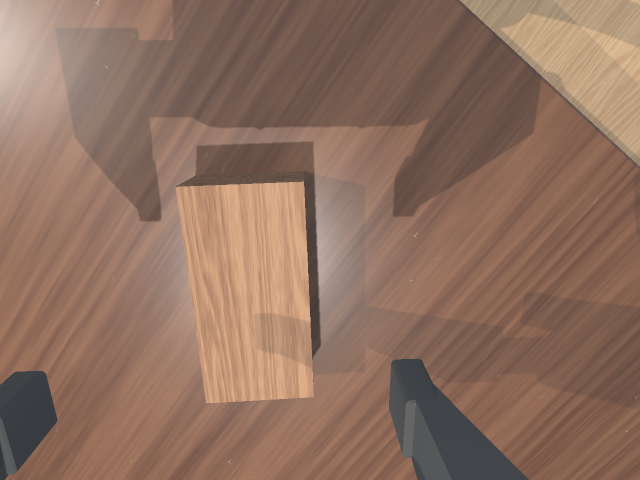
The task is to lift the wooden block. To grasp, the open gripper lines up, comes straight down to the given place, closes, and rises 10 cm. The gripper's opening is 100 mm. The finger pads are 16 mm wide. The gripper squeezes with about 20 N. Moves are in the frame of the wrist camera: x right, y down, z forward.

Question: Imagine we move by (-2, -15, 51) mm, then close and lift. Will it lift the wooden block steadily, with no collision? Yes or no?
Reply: No

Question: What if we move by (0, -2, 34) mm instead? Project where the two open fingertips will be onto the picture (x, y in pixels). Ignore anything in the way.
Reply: (112, 356) and (374, 348)
